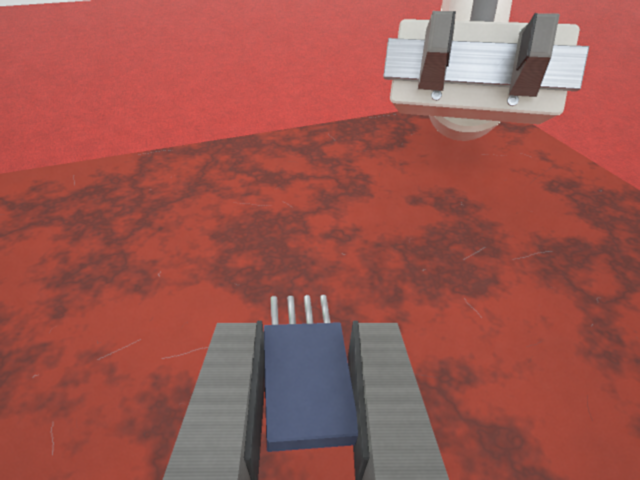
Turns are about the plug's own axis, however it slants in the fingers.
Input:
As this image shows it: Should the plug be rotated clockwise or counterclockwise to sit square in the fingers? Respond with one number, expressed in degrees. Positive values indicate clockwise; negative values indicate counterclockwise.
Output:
-5
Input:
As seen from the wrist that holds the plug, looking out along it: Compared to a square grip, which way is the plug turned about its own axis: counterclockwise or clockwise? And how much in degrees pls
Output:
5 degrees clockwise
